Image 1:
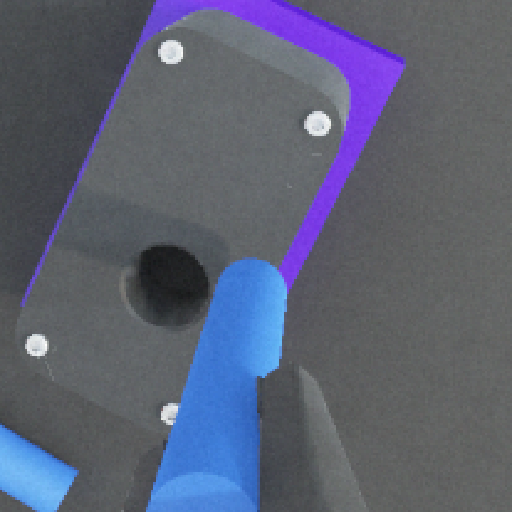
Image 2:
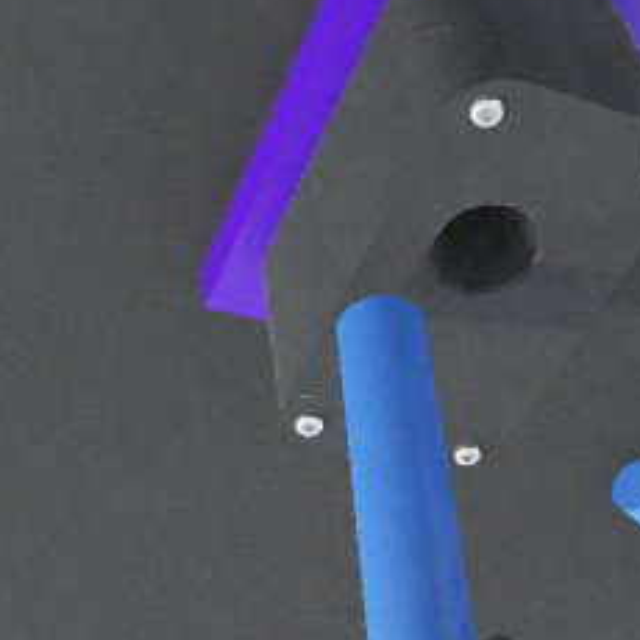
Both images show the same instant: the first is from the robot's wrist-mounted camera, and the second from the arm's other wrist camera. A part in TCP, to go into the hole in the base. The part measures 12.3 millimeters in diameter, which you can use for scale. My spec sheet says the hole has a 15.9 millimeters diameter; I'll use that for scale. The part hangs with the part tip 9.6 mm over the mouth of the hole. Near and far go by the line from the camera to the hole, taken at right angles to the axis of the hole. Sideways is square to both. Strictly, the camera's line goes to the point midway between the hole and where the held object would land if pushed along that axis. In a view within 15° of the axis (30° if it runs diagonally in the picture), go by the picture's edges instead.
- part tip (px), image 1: [251, 292]
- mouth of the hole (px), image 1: [165, 288]
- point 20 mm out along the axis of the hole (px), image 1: [143, 326]
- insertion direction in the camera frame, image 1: [0.17, -0.20, 0.97]
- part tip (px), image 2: [380, 326]
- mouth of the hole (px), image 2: [486, 251]
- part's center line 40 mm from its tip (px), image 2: [411, 563]
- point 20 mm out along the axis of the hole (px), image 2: [517, 346]
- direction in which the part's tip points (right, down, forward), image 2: [-0.10, -0.74, 0.66]
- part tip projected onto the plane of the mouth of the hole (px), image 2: [370, 281]
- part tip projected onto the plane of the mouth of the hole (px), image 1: [257, 275]

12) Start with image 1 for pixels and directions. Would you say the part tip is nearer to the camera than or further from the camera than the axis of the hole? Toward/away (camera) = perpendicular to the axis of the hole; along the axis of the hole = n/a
nearer

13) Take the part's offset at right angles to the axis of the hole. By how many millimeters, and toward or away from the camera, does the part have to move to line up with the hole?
10.1 mm away from the camera.

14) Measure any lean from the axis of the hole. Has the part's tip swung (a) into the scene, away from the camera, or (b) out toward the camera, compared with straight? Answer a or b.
a

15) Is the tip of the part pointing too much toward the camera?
No

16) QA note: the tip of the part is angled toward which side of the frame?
Left

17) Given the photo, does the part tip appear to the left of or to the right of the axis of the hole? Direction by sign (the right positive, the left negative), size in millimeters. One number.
14.1
